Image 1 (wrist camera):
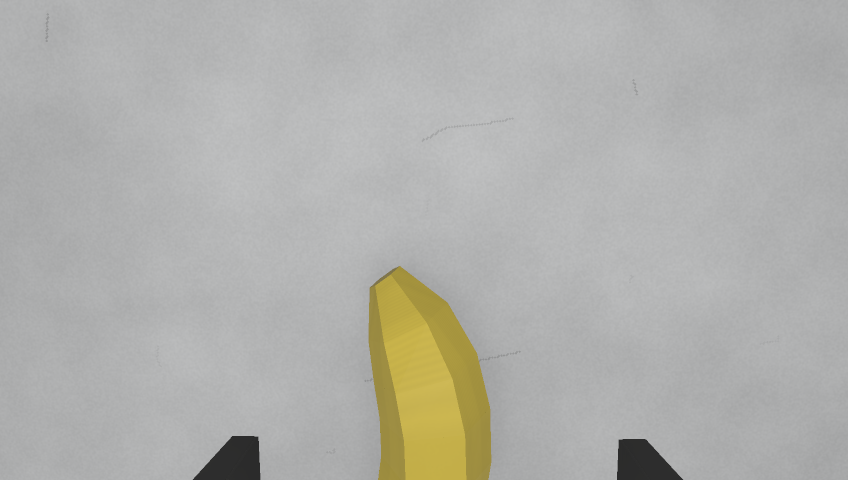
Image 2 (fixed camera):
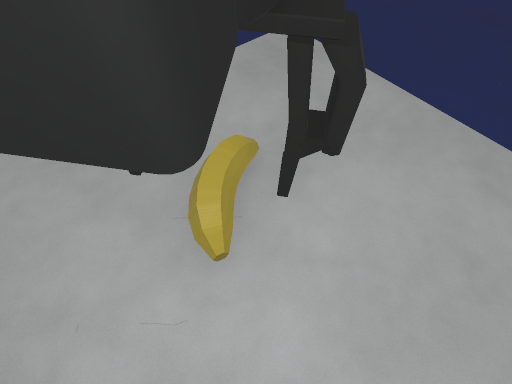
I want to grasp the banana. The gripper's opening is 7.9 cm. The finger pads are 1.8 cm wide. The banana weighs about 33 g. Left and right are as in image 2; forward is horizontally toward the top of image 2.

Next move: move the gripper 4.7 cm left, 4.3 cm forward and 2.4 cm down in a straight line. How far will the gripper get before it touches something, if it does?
About 3.1 cm
